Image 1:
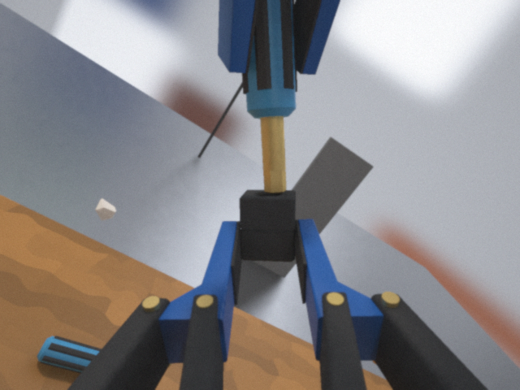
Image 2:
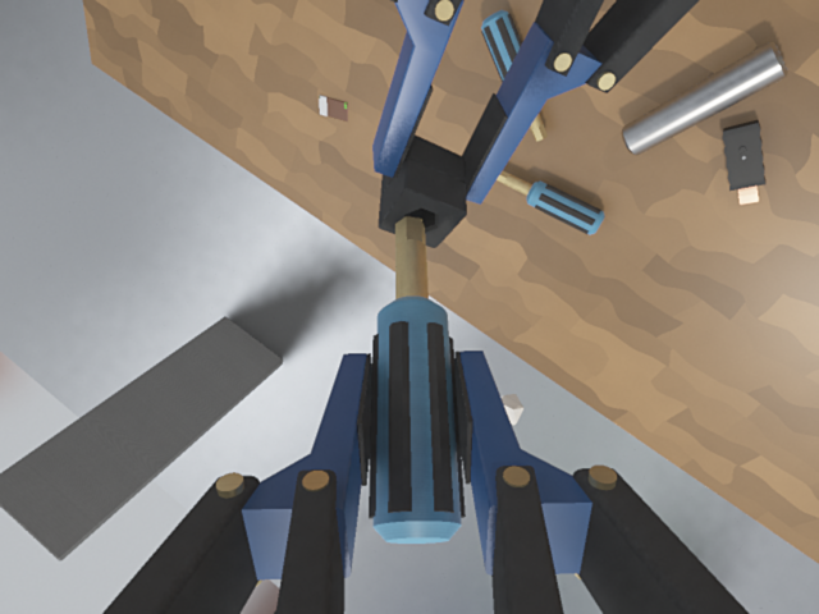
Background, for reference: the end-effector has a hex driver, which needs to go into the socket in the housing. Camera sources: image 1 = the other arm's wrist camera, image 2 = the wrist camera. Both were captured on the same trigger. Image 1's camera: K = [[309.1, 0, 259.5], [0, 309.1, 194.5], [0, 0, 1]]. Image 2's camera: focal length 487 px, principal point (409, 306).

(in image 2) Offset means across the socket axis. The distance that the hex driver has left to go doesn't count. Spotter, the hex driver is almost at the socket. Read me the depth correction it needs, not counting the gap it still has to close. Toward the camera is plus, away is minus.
+1.4 mm
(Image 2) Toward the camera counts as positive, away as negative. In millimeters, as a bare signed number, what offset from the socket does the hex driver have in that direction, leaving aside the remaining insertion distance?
-1.4
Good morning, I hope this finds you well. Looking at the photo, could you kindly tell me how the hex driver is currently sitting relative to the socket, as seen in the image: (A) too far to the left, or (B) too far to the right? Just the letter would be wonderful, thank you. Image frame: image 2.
A
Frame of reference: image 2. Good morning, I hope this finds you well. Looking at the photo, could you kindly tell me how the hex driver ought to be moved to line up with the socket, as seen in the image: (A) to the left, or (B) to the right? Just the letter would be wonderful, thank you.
B
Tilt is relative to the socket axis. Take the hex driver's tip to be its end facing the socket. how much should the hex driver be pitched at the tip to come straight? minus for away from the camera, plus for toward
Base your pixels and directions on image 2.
-1.5°
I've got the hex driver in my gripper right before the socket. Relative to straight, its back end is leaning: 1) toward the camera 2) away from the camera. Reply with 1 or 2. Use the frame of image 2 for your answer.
2
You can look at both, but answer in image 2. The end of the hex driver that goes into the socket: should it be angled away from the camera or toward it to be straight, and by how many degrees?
Away from the camera, 1.5°
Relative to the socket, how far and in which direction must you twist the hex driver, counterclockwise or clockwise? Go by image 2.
Twist it 13.0° clockwise.
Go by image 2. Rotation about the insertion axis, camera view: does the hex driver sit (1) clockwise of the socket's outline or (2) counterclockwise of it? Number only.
2
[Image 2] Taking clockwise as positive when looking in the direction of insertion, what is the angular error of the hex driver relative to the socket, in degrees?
-13.0°
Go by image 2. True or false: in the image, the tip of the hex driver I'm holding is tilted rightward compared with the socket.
False
